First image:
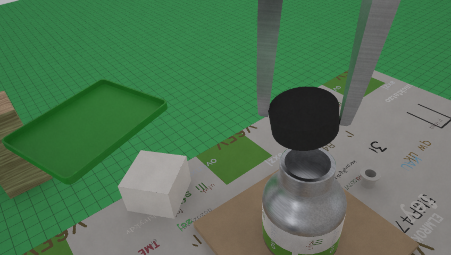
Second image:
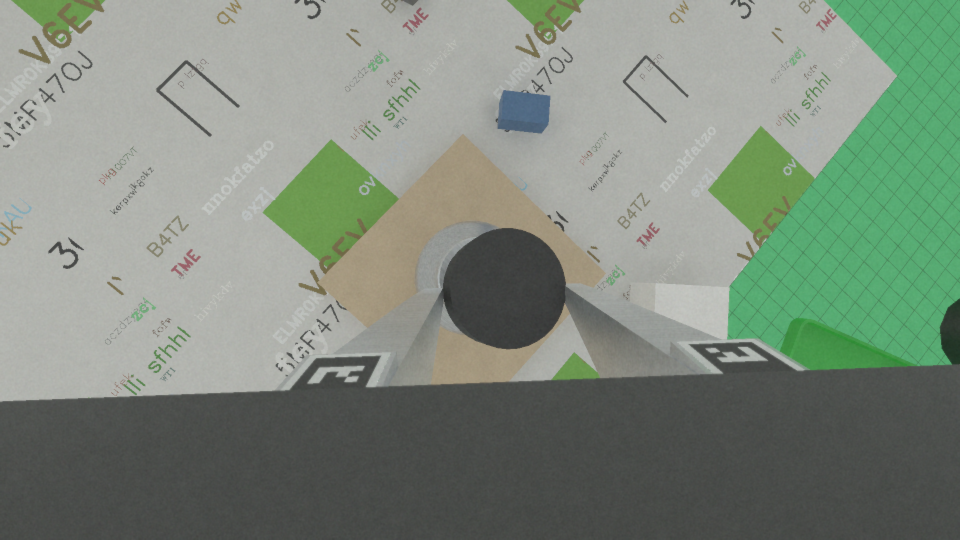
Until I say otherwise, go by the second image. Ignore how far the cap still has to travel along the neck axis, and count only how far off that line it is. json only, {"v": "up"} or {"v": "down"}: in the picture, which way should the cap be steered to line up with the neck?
{"v": "up"}

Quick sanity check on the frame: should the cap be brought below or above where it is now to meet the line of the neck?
Above

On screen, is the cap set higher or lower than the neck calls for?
lower

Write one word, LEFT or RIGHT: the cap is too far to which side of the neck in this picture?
RIGHT

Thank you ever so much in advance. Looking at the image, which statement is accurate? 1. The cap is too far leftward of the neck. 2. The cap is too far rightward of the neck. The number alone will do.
2

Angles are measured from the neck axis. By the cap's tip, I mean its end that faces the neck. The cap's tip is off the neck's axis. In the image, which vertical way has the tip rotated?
Down

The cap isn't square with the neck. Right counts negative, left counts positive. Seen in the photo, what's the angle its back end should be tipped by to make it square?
8°
